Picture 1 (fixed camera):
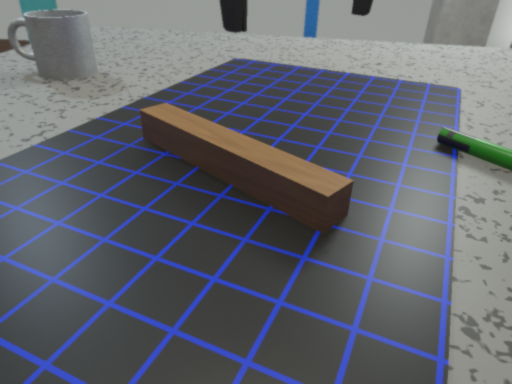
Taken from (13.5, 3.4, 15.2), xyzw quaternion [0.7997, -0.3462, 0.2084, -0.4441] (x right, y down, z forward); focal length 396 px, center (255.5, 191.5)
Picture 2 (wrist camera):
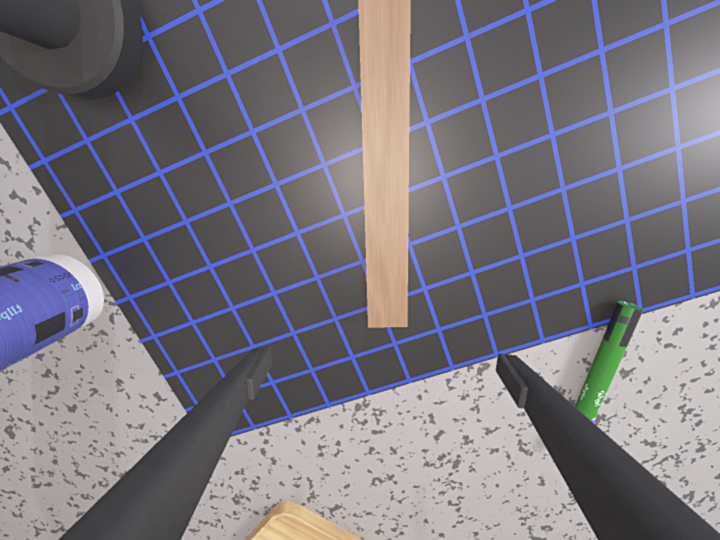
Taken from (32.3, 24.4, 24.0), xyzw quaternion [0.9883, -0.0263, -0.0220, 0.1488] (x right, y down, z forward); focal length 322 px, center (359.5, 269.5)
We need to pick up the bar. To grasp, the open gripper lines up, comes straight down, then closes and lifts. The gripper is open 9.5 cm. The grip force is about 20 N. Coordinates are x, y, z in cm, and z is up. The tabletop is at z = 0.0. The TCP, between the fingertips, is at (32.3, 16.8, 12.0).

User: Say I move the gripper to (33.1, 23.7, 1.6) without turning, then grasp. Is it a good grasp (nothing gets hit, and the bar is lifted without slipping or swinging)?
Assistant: Yes

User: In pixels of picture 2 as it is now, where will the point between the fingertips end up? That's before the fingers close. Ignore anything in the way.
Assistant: (385, 181)
